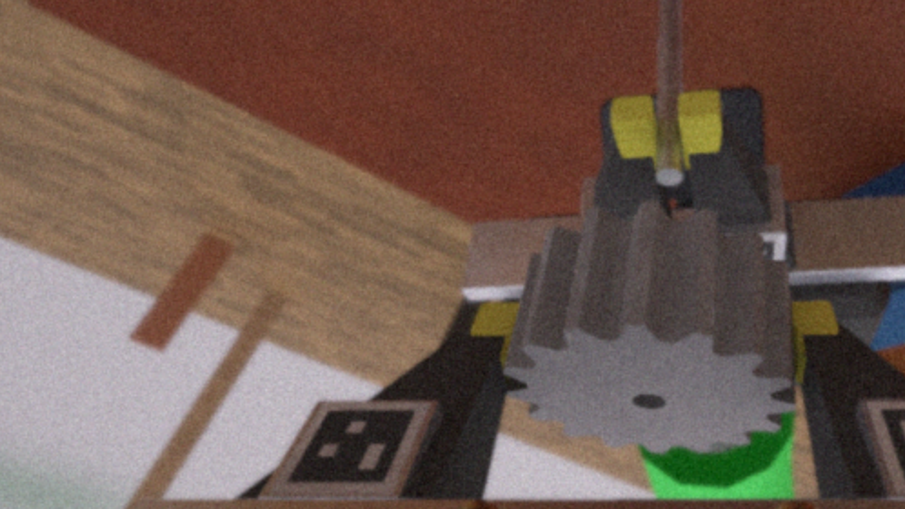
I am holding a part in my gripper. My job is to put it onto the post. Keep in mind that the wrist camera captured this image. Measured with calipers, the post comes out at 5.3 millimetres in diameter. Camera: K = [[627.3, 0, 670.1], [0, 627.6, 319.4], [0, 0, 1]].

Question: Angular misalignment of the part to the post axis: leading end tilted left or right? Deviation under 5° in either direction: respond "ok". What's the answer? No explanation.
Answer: ok

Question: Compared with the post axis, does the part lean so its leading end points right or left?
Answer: Right

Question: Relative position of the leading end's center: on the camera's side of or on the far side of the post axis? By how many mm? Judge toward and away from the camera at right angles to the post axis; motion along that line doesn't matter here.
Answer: Far side, 4.4 mm

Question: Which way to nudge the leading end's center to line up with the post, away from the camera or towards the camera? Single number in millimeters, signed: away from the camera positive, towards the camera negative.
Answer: -4.4

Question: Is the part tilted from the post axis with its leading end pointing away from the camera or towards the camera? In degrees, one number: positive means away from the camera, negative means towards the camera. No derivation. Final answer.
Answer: +6

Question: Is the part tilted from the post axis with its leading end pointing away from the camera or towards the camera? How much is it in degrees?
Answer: Away, 6°

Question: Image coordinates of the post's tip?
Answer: (669, 177)

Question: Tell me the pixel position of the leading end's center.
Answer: (659, 291)

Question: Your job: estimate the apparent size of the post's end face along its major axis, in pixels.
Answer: 26 px

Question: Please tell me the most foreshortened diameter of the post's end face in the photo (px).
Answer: 17 px

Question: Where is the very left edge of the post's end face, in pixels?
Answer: (656, 177)

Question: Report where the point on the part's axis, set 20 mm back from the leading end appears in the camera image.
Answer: (650, 387)

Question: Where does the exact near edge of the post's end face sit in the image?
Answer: (669, 168)

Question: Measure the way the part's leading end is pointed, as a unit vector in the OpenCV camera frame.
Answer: [0.07, -0.84, 0.53]

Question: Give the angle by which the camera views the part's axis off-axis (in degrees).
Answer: 55°

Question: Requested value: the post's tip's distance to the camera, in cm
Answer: 12.7 cm

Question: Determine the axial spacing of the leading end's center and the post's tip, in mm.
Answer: 23.2 mm

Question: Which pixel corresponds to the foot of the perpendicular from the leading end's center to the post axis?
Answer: (668, 279)

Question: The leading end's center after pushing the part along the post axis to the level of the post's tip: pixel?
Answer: (660, 191)

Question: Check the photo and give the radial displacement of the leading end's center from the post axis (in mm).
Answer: 4.7 mm
